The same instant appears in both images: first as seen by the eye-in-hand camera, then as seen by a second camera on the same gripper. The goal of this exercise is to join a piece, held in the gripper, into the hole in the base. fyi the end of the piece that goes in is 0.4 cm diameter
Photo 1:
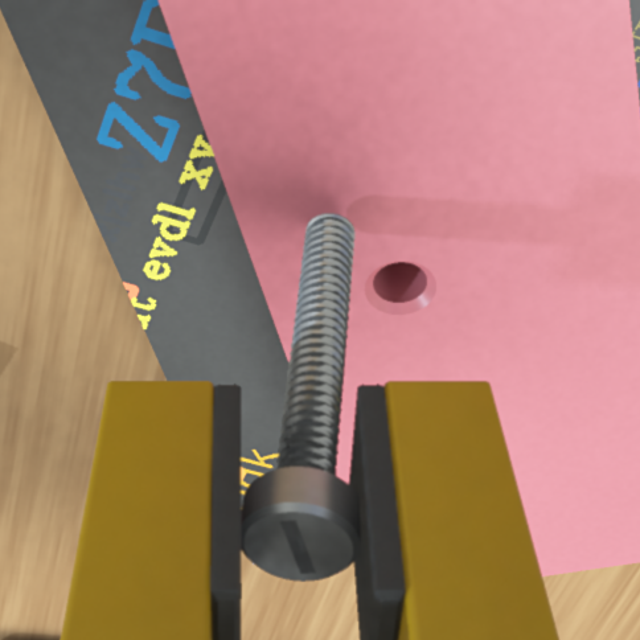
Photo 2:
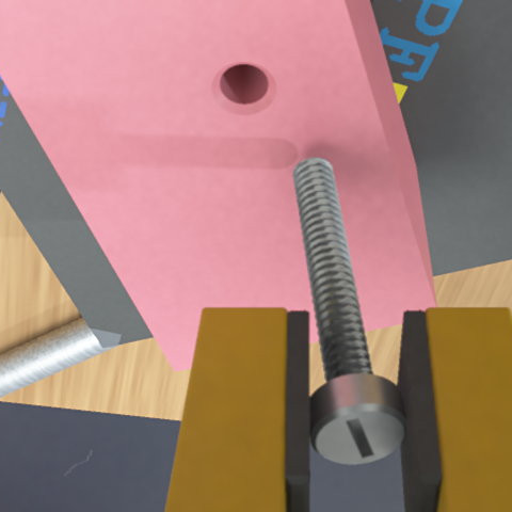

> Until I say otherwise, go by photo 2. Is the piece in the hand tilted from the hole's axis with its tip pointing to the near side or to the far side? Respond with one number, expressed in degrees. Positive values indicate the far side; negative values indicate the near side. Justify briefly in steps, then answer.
If it were straight, the piece would be seen about 40° from end-on
It's seen about 41° from end-on
Its tail end leans 41 - 40 = 1° to the far side, so its tip points to the near side
Final answer: -1

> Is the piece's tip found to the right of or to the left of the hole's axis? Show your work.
Tip at [312, 171], hole at [244, 89]
Gap along the axis ≈ 2.5 mm
Pushed straight in, it lands at [311, 154]
Its miss has a component of 66.1 px right
Scale that way ≈ 10.58 px/mm
Offset = 66.1 / 10.58 = 6.2 mm
Final answer: Right

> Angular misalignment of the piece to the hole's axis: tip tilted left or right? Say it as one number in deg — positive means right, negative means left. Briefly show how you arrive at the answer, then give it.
Tip at [312, 171]
30 mm back along its center line: [357, 422]
If it were straight, that would be at [325, 423]
The difference has a component of 32.1 px right
At about 12.95 px/mm, that's 32.1 / 12.95 = 2.5 mm
Its tail end leans asin(2.5 / 30) = 5° that way, so its tip points left
Final answer: -5

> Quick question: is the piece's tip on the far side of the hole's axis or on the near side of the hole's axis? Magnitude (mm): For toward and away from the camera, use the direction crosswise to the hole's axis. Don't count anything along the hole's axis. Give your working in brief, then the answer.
Photo 2: tip at [312, 171], hole at [244, 89]
Photo 1: tip at [330, 231], hole at [400, 288]
Let g be the gap along the axis, d the offset away from photo 2's camera, and s the offset to the right in photo 2
s ≈ 6.2 mm
In photo 2 it looks 7.6 mm out along the axis: 0.59 g + 0.81 d - 0.04 s = 7.6
In photo 1 it looks -4.9 mm out along the axis: 0.66 g - 0.74 d - 0.11 s = -4.9
Solving: g = 2.5 mm, d = 7.9 mm
Final answer: Far side, 7.9 mm

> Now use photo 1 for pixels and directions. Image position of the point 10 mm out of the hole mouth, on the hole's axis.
[407, 372]

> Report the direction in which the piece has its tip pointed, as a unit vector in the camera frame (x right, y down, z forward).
[0.11, -0.69, 0.72]

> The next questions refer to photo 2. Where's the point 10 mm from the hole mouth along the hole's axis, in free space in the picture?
[243, 158]

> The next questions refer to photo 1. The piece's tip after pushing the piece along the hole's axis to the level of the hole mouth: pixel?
[330, 211]

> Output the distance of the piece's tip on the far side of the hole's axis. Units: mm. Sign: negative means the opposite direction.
-8.5

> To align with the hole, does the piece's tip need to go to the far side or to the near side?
Far side

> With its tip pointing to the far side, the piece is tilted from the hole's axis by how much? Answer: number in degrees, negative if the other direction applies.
1
